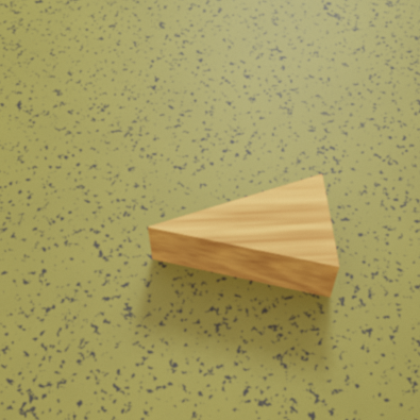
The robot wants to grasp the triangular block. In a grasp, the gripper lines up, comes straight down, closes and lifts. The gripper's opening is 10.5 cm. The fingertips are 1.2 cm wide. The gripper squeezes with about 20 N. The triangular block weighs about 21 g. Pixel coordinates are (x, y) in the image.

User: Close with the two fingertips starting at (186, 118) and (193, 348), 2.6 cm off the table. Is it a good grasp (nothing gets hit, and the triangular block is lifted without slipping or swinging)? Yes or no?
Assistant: No
